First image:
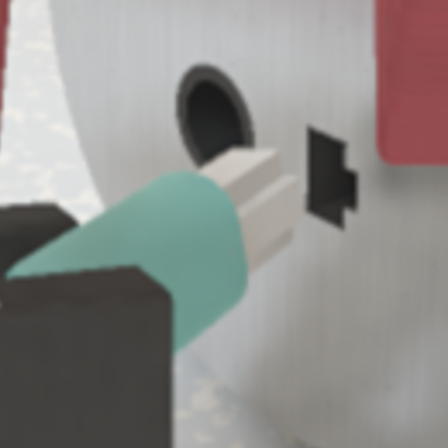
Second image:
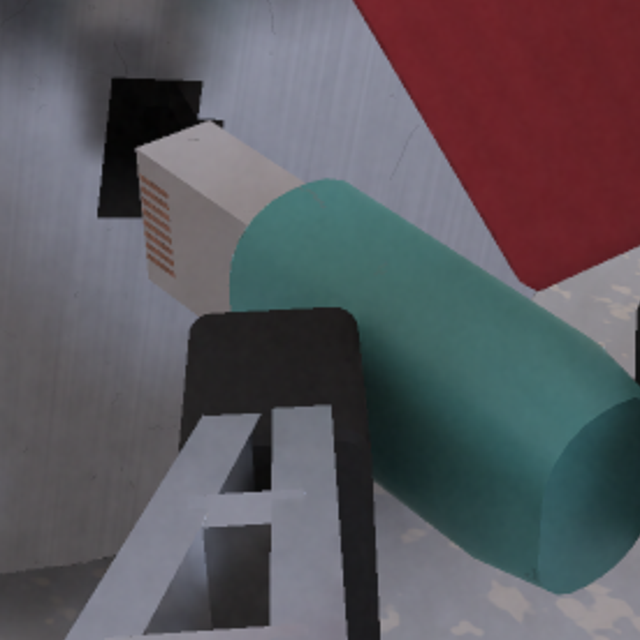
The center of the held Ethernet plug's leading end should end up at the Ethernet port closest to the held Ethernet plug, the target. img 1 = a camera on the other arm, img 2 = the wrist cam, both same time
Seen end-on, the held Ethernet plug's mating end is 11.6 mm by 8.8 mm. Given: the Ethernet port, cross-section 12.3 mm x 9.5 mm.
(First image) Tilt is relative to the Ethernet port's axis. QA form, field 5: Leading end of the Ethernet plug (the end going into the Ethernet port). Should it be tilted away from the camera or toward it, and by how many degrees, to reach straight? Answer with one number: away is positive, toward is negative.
-18.2°

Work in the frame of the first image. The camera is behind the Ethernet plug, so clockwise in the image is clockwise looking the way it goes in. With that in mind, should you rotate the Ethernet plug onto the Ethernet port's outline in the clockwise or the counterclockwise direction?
Rotate it in the clockwise direction.

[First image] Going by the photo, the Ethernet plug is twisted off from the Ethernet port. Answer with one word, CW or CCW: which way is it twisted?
CCW

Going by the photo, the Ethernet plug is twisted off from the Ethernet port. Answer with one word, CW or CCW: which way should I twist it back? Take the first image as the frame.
CW

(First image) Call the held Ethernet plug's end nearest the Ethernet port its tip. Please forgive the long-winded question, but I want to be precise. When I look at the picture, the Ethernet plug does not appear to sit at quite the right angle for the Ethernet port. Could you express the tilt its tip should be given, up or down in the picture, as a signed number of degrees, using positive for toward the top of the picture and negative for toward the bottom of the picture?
-9.3°

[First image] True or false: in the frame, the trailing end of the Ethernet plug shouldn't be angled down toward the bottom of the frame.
True

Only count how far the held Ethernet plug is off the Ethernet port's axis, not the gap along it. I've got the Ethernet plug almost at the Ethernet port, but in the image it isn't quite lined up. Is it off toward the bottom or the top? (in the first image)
top

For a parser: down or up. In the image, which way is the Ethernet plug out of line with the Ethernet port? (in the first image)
up

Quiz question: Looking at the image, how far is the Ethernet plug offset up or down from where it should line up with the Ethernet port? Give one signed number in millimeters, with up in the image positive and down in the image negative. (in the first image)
+0.8 mm
